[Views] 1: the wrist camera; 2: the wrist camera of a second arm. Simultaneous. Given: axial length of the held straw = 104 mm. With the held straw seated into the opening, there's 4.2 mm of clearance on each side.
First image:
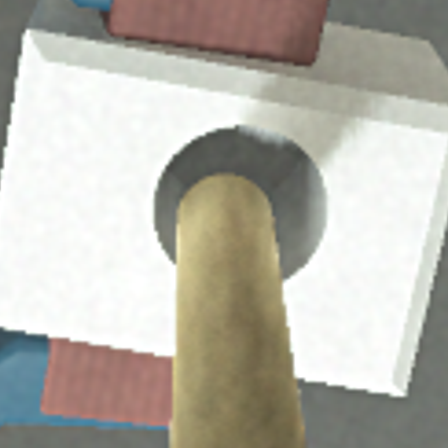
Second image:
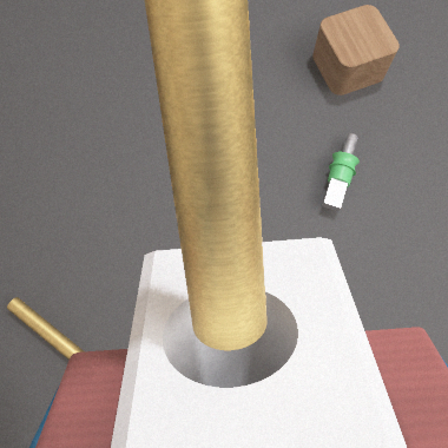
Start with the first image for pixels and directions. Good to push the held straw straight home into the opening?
Yes. It's lined up and straight, so push it straight in.
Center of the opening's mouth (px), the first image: (240, 210)
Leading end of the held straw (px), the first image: (224, 219)
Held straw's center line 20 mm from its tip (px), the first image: (229, 293)
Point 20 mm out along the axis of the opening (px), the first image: (247, 282)
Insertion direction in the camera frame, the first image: [-0.01, -0.26, 0.96]
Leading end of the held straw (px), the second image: (229, 321)
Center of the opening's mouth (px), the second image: (229, 330)
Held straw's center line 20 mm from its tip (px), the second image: (215, 183)
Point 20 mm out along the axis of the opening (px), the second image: (216, 201)
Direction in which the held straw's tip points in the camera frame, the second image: [0.09, 0.89, 0.45]
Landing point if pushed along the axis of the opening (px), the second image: (231, 340)
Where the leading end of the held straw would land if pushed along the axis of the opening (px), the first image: (224, 209)
